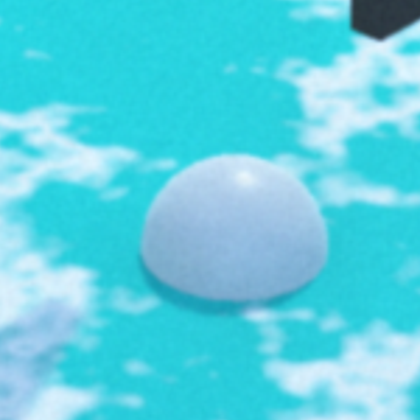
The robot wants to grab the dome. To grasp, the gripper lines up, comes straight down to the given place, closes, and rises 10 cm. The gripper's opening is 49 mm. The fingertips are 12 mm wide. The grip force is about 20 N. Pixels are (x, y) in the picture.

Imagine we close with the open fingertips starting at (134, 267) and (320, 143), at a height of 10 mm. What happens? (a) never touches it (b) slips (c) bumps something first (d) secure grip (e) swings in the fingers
b
